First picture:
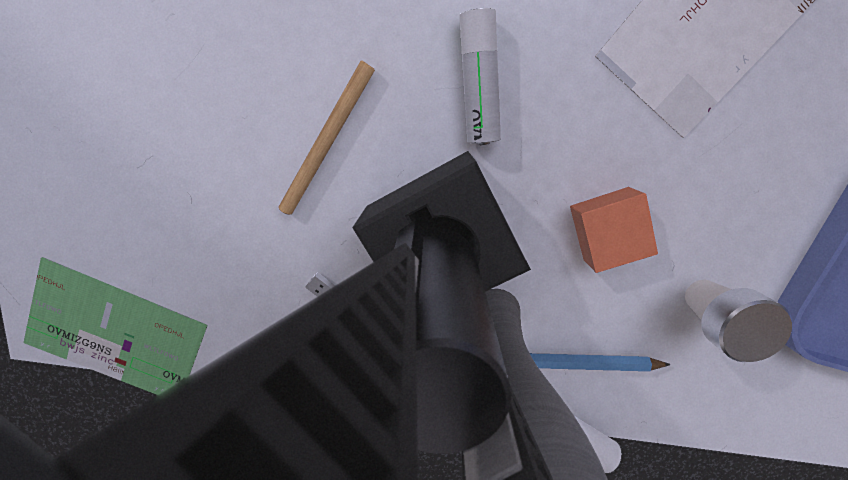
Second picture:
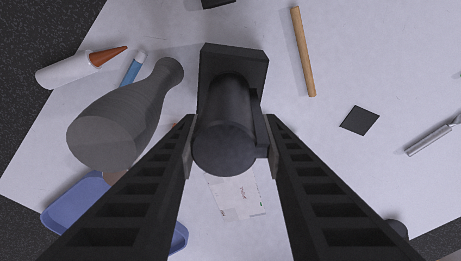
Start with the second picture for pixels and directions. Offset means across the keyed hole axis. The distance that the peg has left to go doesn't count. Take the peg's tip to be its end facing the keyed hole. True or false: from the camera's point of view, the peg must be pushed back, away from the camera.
True
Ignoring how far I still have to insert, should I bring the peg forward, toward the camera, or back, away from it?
I should bring it back.
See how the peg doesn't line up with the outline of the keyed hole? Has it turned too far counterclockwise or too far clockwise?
counterclockwise
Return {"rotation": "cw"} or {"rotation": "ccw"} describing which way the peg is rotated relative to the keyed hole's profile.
{"rotation": "ccw"}
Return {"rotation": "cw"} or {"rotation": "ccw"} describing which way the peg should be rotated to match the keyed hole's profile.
{"rotation": "cw"}
